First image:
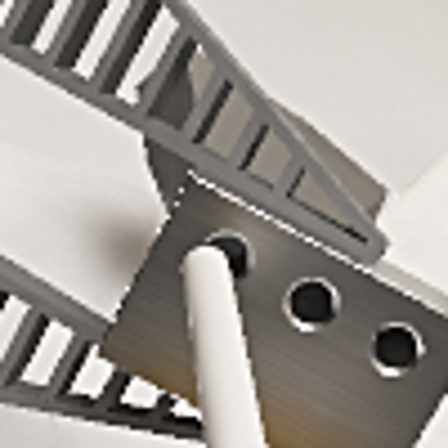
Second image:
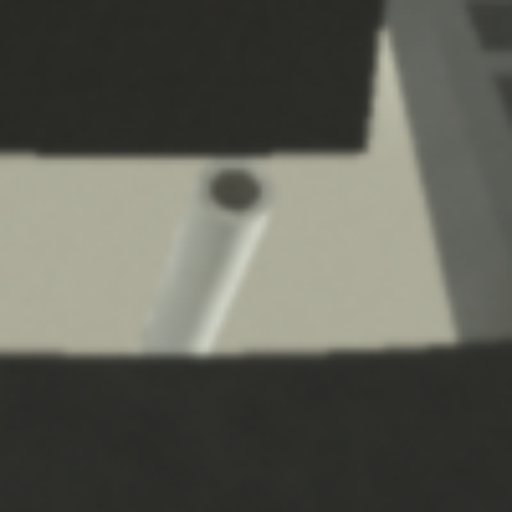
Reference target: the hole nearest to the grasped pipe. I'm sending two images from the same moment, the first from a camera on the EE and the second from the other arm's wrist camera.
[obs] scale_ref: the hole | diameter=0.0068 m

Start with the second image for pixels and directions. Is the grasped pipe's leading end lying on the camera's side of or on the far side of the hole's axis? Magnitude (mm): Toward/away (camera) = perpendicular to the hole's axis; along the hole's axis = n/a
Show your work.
Tip at [235, 189], hole at [246, 63]
Gap along the axis ≈ 12.3 mm
Pushed straight in, it lands at [240, 86]
Its miss has a component of 23.3 px towards the camera
Scale that way ≈ 8.76 px/mm
Offset = 23.3 / 8.76 = 2.7 mm
=> 2.7 mm to the camera's side
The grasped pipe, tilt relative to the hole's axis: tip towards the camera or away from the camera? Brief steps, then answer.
Tip at [235, 189]
30 mm back along its center line: [177, 334]
If it were straight, that would be at [224, 388]
The difference has a component of 46.8 px away from the camera
At about 8.11 px/mm, that's 46.8 / 8.11 = 5.8 mm
Its tail end leans asin(5.8 / 30) = 11° that way, so its tip points towards the camera
=> Towards
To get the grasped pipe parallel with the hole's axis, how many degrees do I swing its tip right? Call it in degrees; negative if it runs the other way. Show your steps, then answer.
Tip at [235, 189]
30 mm back along its center line: [177, 334]
If it were straight, that would be at [224, 388]
The difference has a component of 50.6 px left
At about 10.5 px/mm, that's 50.6 / 10.5 = 4.8 mm
Its tail end leans asin(4.8 / 30) = 9° that way, so its tip points right
=> -9
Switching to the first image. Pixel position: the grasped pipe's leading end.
[205, 268]
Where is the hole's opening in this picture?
[226, 257]
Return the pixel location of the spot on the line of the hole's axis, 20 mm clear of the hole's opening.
[221, 284]
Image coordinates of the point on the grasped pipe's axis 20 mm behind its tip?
[215, 330]
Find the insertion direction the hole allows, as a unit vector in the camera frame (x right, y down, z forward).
[0.03, -0.19, 0.98]
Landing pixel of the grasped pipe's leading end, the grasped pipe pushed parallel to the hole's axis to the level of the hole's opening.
[209, 252]
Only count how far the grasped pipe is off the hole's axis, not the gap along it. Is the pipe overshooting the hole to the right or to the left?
left
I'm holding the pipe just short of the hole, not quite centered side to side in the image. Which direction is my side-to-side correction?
Rightward.
